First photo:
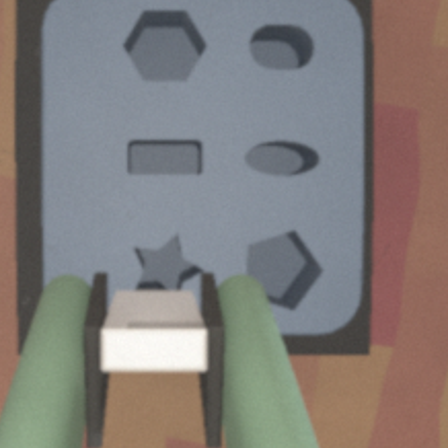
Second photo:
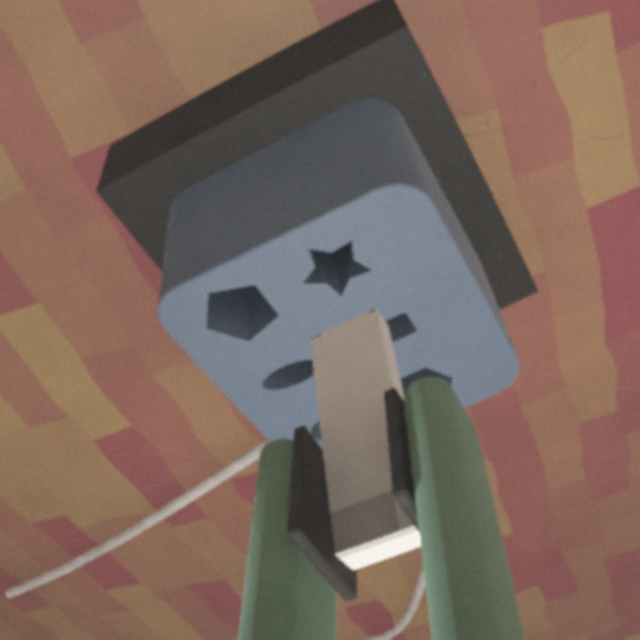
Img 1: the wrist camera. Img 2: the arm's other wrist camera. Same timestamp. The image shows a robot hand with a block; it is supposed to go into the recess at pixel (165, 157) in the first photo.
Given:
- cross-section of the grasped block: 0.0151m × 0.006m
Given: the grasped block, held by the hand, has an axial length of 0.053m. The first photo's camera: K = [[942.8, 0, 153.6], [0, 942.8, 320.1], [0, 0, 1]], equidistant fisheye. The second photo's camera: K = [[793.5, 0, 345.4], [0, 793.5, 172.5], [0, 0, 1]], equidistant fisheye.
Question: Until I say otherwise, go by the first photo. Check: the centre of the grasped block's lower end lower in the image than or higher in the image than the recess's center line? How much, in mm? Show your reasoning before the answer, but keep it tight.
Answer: Tip at (154,305), recess at (165,157)
Gap along the axis ≈ 27.3 mm
Pushed straight in, it lands at (154,290)
Its miss has a component of 133.1 px toward the bottom of the picture
Scale that way ≈ 4.43 px/mm
Offset = 133.1 / 4.43 = 30.0 mm
Final answer: 30.0 mm lower
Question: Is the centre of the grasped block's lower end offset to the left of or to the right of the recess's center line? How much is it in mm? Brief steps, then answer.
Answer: Tip at (154,305), recess at (165,157)
Gap along the axis ≈ 27.3 mm
Pushed straight in, it lands at (154,290)
Its miss has a component of 10.9 px left
Scale that way ≈ 4.44 px/mm
Offset = 10.9 / 4.44 = 2.5 mm
Final answer: 2.5 mm left
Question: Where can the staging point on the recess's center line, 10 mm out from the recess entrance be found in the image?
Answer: (165,156)
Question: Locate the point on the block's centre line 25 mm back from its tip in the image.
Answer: (154,323)
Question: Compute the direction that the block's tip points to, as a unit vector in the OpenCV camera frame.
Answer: [0.00, -0.14, 0.99]
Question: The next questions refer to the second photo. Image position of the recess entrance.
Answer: (381,335)
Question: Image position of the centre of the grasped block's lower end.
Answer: (348,330)
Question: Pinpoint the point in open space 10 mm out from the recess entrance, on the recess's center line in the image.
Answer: (387,362)
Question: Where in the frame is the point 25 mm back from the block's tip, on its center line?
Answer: (364,421)
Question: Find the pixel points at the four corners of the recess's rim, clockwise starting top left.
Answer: (345,339), (405,311), (418,331), (359,357)
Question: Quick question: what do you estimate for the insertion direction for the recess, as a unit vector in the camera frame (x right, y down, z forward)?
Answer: [-0.11, -0.52, 0.85]
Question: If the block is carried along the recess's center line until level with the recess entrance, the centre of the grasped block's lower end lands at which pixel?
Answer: (335,250)
